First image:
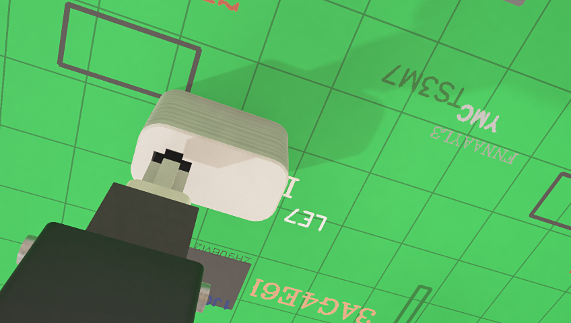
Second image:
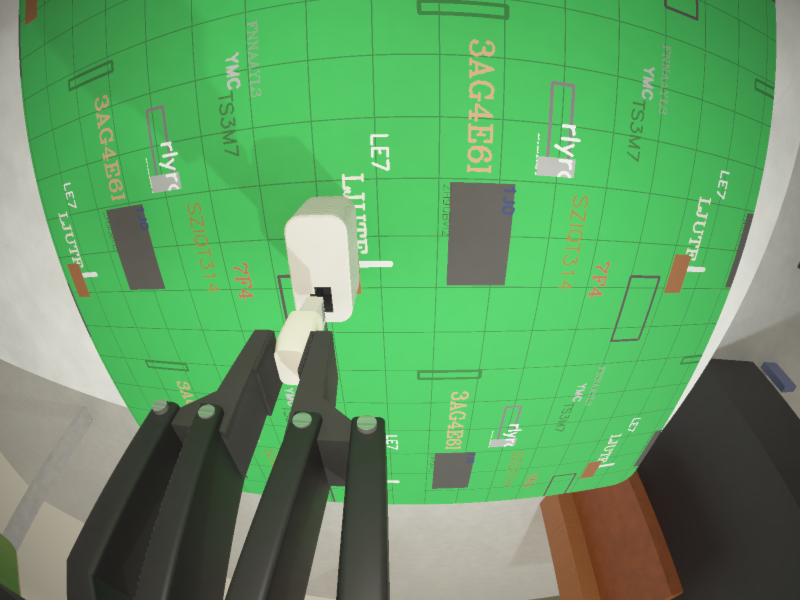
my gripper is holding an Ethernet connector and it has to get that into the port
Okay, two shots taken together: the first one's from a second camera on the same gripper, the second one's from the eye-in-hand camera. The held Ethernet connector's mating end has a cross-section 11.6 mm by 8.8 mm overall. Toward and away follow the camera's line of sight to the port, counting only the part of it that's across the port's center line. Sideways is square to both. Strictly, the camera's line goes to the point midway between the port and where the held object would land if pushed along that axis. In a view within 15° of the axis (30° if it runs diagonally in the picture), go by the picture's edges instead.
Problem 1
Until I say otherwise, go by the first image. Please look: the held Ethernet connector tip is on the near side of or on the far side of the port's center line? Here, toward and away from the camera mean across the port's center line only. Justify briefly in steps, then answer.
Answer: The first image: tip at (167, 175), port at (170, 166)
The second image: tip at (316, 308), port at (323, 299)
Let g be the gap along the axis, d the offset away from the first image's camera, and s the offset to the right in the first image
s ≈ 0.2 mm
In the first image it looks 2.8 mm out along the axis: 0.54 g + 0.84 d = 2.8
In the second image it looks 4.4 mm out along the axis: 0.54 g - 0.28 d - 0.79 s = 4.4
Solving: g = 7.6 mm, d = -1.6 mm
Answer: Near side
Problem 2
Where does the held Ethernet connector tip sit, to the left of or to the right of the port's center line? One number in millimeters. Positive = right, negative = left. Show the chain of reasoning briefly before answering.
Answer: Tip at (167, 175), port at (170, 166)
Gap along the axis ≈ 7.6 mm
Pushed straight in, it lands at (172, 162)
Its miss has a component of 0.8 px right
Scale that way ≈ 3.26 px/mm
Offset = 0.8 / 3.26 = 0.2 mm
Answer: +0.2
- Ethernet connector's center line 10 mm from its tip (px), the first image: (160, 193)
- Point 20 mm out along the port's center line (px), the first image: (155, 202)
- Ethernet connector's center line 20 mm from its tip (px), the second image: (304, 338)
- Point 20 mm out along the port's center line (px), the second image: (314, 327)
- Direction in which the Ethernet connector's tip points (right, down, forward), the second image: [0.04, -0.51, 0.86]
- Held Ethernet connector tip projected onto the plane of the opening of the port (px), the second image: (320, 299)
